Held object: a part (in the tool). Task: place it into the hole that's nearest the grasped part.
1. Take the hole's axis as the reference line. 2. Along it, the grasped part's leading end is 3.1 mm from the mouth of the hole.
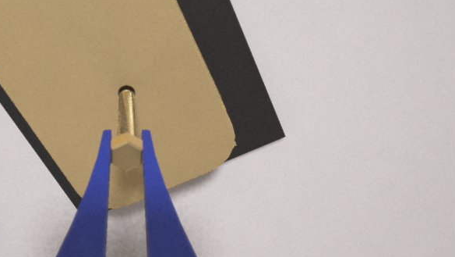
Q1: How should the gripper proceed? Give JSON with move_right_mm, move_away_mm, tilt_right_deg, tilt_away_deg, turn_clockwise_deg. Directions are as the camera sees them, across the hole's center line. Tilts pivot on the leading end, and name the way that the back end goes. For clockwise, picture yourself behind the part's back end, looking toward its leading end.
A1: {"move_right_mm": 0.0, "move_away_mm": 0.0, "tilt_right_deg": 0, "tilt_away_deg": 0, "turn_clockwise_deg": 0}

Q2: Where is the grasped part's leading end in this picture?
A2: [126, 96]

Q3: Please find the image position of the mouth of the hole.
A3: [126, 93]

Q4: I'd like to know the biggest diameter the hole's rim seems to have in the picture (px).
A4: 18 px

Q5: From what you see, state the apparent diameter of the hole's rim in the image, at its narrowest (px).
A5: 16 px

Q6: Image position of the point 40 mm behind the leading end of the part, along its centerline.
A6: [126, 155]

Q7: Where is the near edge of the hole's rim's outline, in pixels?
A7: [126, 85]

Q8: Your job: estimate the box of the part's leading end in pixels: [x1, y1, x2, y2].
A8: [118, 89, 134, 104]

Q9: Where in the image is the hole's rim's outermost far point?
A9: [126, 101]

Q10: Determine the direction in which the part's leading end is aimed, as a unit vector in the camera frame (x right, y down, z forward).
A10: [0.00, -0.49, 0.87]

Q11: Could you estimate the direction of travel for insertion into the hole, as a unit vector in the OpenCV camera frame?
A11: [0.00, -0.49, 0.87]

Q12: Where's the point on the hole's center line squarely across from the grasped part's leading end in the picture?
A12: [126, 97]

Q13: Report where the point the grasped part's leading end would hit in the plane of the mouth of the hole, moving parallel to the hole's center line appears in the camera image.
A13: [126, 93]

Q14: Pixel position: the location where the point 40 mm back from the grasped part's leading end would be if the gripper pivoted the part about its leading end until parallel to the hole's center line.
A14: [126, 155]
